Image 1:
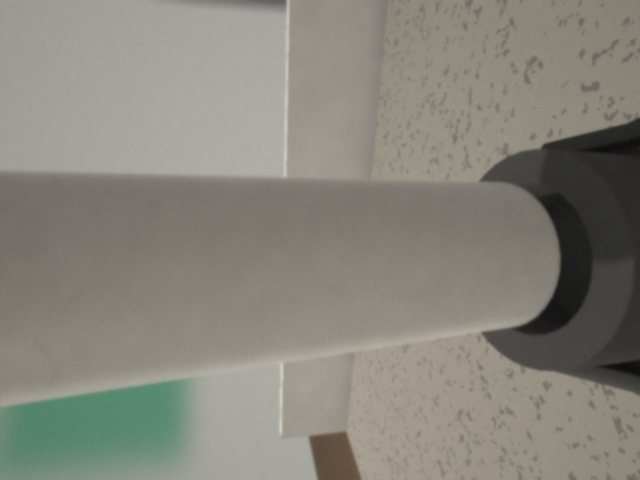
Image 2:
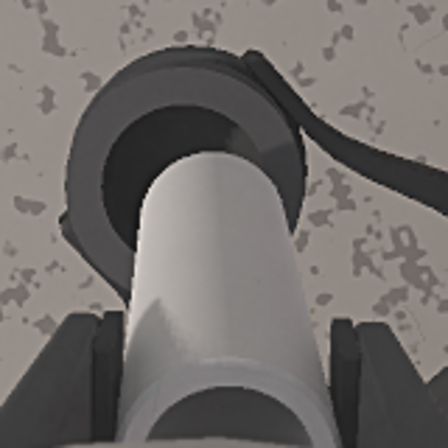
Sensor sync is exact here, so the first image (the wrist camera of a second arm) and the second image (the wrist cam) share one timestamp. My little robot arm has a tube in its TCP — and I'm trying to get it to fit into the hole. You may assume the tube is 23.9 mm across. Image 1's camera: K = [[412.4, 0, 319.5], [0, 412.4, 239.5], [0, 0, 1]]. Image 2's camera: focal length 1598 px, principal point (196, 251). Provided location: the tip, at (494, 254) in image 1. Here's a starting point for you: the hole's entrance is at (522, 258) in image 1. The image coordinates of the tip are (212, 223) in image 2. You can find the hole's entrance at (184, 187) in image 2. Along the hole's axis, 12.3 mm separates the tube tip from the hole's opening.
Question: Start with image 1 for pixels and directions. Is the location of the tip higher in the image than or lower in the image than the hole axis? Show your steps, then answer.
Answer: Tip at (494, 254), hole at (522, 258)
Gap along the axis ≈ 12.3 mm
Pushed straight in, it lands at (551, 253)
Its miss has a component of 5.0 px toward the top of the picture
Scale that way ≈ 5.44 px/mm
Offset = 5.0 / 5.44 = 0.9 mm
Answer: higher
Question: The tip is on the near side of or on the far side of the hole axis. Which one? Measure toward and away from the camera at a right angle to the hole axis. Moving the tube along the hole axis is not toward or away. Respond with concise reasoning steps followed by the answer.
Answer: Tip at (494, 254), hole at (522, 258)
Gap along the axis ≈ 12.3 mm
Pushed straight in, it lands at (551, 253)
Its miss has a component of 28.7 px to the near side
Scale that way ≈ 4.37 px/mm
Offset = 28.7 / 4.37 = 6.6 mm
Answer: near side
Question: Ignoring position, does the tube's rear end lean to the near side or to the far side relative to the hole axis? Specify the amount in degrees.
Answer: 5° to the near side
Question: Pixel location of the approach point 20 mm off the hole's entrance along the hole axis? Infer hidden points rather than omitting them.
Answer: (432, 261)
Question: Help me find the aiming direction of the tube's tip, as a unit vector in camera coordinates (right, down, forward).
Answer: [0.92, -0.04, 0.38]
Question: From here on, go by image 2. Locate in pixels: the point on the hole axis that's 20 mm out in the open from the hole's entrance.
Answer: (179, 205)
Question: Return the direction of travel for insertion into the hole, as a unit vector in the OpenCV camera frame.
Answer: [0.03, -0.18, 0.98]
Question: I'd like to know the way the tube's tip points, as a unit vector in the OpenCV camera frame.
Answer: [-0.01, -0.26, 0.97]
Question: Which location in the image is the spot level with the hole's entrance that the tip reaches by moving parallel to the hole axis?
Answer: (213, 211)
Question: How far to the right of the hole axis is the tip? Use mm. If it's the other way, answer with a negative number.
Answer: 5.2
